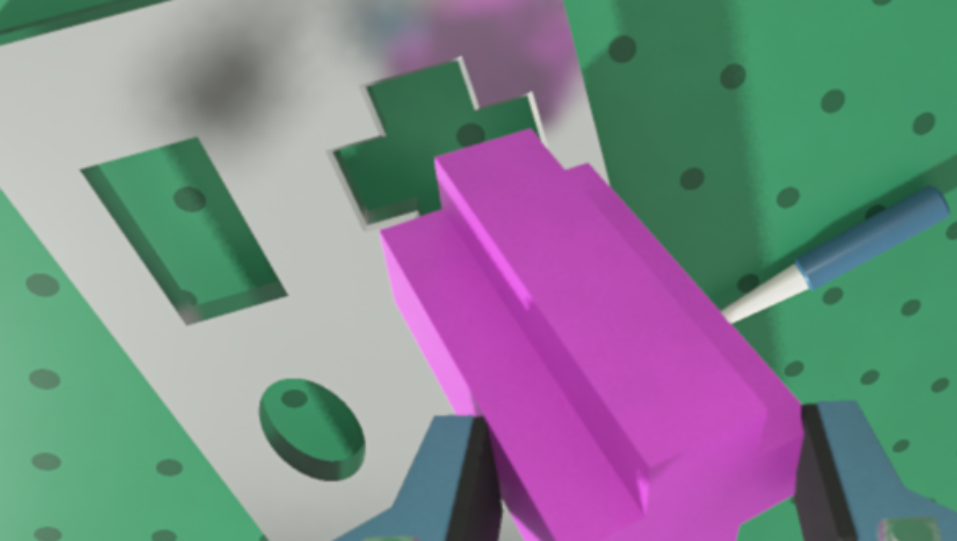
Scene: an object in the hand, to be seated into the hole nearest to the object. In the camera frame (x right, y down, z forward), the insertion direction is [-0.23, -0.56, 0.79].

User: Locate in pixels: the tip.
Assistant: [492, 230]

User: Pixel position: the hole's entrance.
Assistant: [446, 164]

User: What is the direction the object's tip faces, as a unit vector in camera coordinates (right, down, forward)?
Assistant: [-0.52, -0.61, 0.60]

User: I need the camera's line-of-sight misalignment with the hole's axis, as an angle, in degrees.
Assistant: 28

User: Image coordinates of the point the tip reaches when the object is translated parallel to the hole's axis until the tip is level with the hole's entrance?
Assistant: [479, 153]

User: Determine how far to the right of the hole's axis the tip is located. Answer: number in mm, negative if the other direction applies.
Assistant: 7.2

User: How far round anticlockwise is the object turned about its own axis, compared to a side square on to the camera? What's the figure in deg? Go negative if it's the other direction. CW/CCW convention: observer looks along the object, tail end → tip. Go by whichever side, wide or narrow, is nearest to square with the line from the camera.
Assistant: -21

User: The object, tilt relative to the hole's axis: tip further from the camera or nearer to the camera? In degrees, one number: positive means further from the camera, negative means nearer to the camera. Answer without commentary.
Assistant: -10

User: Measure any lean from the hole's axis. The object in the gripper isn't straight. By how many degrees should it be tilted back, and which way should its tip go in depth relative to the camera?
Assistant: 10°, tip away from the camera

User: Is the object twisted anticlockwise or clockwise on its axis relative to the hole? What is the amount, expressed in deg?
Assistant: 10° clockwise

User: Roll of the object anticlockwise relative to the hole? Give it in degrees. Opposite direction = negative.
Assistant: -10

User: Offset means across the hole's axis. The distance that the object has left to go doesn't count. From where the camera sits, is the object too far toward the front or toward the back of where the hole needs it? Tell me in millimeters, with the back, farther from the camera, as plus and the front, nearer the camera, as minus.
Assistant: -1.7 mm
